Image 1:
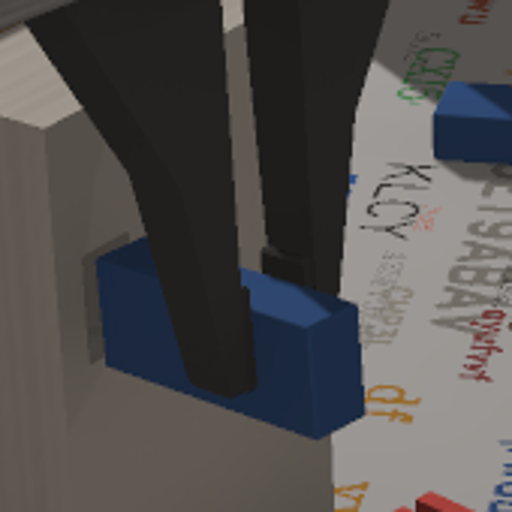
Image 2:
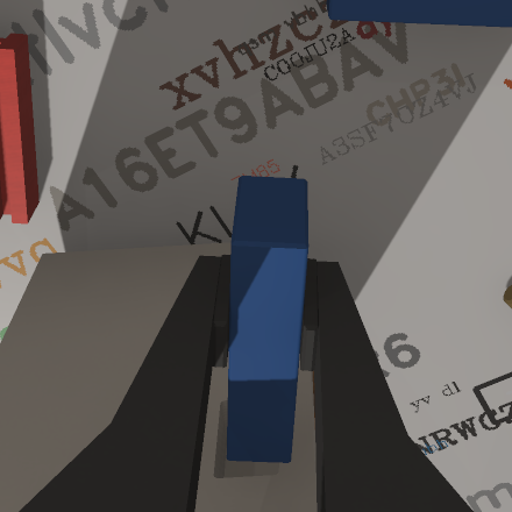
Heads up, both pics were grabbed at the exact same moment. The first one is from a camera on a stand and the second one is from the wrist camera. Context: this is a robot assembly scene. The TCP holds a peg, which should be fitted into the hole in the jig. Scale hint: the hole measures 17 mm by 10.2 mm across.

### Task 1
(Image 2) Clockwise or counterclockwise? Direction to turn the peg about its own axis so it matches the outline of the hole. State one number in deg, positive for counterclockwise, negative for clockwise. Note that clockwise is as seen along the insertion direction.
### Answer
1
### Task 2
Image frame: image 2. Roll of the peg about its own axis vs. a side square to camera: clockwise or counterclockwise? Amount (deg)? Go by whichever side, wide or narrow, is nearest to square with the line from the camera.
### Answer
0 deg
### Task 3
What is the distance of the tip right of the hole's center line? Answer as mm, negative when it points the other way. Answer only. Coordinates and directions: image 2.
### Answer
2
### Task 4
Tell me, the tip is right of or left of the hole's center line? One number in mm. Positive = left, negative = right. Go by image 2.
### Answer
-2
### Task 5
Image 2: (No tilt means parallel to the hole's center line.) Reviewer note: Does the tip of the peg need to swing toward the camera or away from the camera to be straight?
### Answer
The tip needs to swing 4° toward the camera.
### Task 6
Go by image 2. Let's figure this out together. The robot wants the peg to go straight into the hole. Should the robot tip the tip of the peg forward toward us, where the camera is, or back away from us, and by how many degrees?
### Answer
Forward toward us, 4 degrees.
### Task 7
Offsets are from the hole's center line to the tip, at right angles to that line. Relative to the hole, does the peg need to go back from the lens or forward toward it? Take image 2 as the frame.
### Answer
Back from the lens, 2 mm.
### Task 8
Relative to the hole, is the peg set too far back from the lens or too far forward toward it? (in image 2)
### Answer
Too far forward toward the lens, 2 mm.
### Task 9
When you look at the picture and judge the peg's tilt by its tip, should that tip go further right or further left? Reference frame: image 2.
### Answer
The tip should go further right.
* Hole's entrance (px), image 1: x=109, y=298
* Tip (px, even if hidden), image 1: x=124, y=300
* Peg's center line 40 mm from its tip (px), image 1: x=334, y=371
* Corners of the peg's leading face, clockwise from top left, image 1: x=95, y=259, x=142, y=238, x=152, y=341, x=106, y=363
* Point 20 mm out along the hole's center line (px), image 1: x=221, y=333
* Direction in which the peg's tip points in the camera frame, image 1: [-0.75, -0.23, 0.62]
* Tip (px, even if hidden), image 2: x=260, y=421
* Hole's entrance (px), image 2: x=248, y=435
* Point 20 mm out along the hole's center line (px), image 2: x=236, y=339
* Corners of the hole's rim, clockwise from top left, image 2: x=220, y=400, x=279, y=397, x=278, y=474, x=213, y=478
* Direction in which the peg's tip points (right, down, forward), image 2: [-0.06, 0.85, 0.52]
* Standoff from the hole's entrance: 5 mm
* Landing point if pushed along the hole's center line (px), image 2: x=263, y=444
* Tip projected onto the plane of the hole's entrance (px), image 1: x=96, y=292
